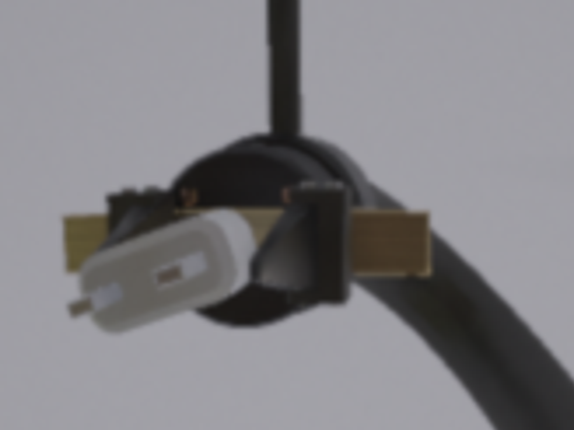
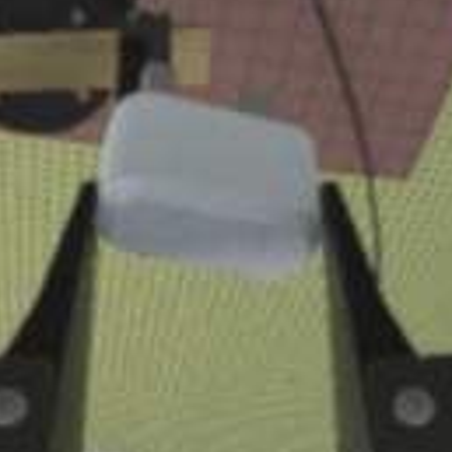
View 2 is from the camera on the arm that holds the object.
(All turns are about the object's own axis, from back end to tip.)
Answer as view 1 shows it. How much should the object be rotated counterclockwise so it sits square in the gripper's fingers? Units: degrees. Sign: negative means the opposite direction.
-18

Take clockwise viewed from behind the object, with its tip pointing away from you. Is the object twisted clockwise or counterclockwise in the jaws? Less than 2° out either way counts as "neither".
Clockwise

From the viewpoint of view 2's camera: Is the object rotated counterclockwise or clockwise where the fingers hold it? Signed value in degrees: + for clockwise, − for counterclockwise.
+18
